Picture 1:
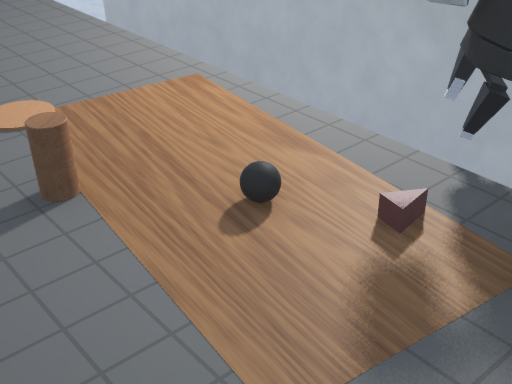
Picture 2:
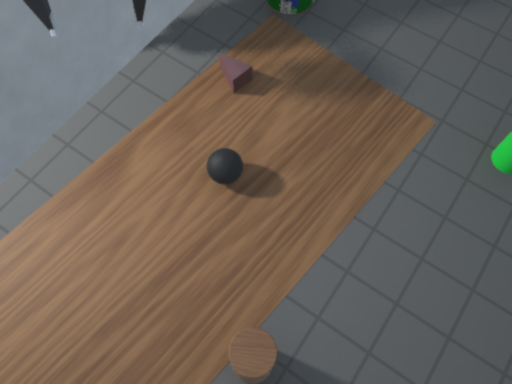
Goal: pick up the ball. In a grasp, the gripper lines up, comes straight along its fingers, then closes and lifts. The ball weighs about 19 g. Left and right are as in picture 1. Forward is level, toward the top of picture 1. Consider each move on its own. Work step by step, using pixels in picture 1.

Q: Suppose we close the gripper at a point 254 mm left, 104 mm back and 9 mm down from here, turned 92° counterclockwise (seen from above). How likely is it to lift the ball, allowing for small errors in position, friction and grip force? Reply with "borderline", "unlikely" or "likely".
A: Open fingertips: (167, 173) and (266, 175)
Their height above the table: 26 mm
Way in: a finger hits the ball at (267, 162).
Answer: unlikely

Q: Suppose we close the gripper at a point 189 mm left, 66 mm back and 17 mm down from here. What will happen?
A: Open fingertips: (279, 185) and (286, 141)
Their height above the table: 18 mm
Way in: a finger hits the ball at (277, 176).
Answer: A finger hits the ball on the way in.

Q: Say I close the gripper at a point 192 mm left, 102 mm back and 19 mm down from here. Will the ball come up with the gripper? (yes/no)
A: Open fingertips: (277, 207) and (285, 158)
Their height above the table: 16 mm
Way in: clear.
The fingers overlap it by 10 mm from their tips.
They only catch its edge, so the first finger pushes it aside.
Answer: no

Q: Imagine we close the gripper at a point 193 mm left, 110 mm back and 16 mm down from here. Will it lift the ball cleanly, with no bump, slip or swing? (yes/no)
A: Open fingertips: (277, 209) and (284, 159)
Their height above the table: 19 mm
Way in: clear.
The fingers overlap it by 8 mm from their tips.
They only catch its edge, so the first finger pushes it aside.
Answer: no

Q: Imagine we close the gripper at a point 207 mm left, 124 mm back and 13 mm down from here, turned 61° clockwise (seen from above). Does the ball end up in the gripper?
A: Open fingertips: (217, 199) and (311, 177)
Their height above the table: 21 mm
Way in: clear.
The fingers overlap it by 10 mm from their tips.
They meet a corner or a slope.
That's too steep for friction to hold.
Answer: No

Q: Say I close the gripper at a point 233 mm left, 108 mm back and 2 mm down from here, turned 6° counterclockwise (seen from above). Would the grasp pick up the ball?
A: Open fingertips: (240, 147) and (237, 196)
Their height above the table: 32 mm
Way in: clear.
The fingers overlap it by 2 mm from their tips.
They meet a corner or a slope.
That's too steep for friction to hold.
Answer: No.
